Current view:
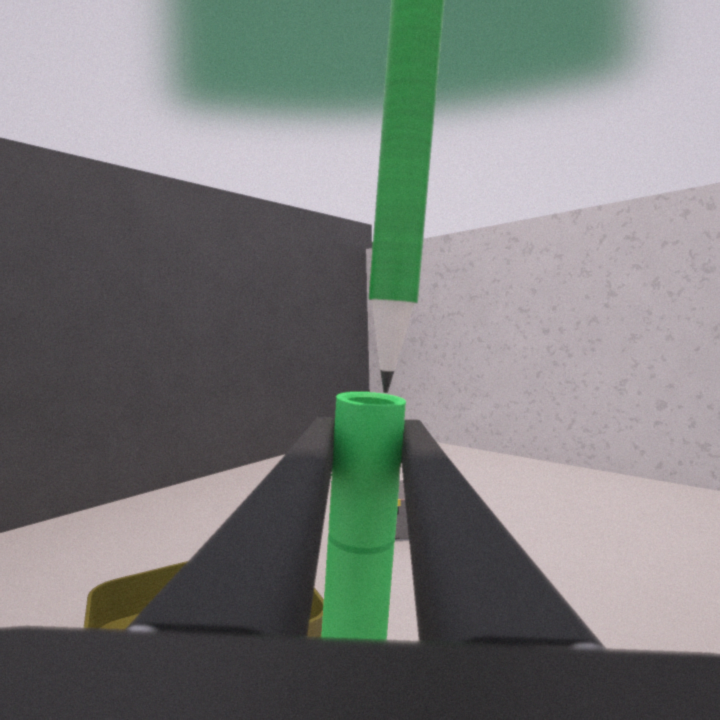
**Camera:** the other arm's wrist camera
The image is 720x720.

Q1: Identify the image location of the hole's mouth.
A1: (371, 398)
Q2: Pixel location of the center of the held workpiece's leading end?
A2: (385, 392)
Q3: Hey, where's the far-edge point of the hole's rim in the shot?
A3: (371, 394)
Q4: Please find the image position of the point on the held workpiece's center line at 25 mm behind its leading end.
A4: (395, 267)
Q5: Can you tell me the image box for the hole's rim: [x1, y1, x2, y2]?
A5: [347, 393, 395, 403]
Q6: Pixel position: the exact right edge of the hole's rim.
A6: (395, 400)
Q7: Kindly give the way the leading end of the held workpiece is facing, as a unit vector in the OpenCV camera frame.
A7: [-0.08, 0.99, 0.10]
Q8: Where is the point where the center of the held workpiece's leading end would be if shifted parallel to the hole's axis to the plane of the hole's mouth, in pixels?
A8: (384, 403)
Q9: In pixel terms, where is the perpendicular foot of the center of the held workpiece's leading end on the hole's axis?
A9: (372, 387)
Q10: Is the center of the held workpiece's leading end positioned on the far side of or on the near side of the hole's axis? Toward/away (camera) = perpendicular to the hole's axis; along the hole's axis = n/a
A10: Near side
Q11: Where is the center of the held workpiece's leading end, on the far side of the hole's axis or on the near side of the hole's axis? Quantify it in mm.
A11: 4.5 mm to the near side
